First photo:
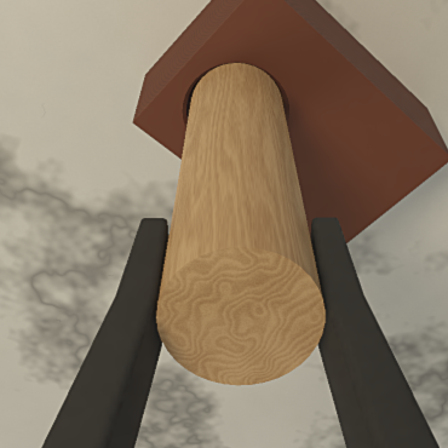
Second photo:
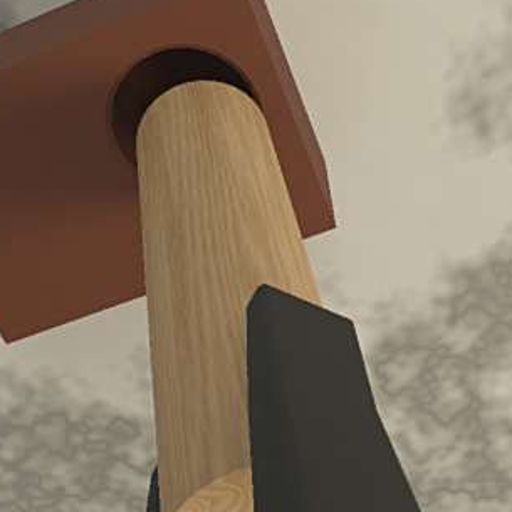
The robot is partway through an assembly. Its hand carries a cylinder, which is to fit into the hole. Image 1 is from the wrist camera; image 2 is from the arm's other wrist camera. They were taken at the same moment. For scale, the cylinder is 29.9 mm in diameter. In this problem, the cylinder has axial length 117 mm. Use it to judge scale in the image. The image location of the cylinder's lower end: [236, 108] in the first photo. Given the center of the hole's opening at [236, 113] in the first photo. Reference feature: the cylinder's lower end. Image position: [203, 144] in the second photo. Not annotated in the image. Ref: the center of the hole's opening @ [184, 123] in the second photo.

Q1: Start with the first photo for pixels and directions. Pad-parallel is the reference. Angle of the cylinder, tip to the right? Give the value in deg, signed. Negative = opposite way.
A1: -1
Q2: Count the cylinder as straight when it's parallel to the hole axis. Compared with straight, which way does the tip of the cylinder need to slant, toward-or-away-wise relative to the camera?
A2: Toward the camera
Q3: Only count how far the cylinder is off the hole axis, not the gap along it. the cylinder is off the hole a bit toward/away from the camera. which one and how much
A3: toward, 5.1 mm
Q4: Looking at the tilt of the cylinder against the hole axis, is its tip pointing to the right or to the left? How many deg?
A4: 0 degrees
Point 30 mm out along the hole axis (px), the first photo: [235, 158]
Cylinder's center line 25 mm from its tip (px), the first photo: [237, 135]
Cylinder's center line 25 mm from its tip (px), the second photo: [213, 199]
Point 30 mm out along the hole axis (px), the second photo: [177, 178]
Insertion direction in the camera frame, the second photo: [-0.01, -0.58, 0.82]
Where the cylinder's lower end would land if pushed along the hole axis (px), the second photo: [204, 133]
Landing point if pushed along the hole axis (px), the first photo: [236, 99]
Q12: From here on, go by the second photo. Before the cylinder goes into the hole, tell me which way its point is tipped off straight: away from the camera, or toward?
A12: Toward
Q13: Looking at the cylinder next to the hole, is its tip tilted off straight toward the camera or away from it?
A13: Its tip is tilted off toward the camera.
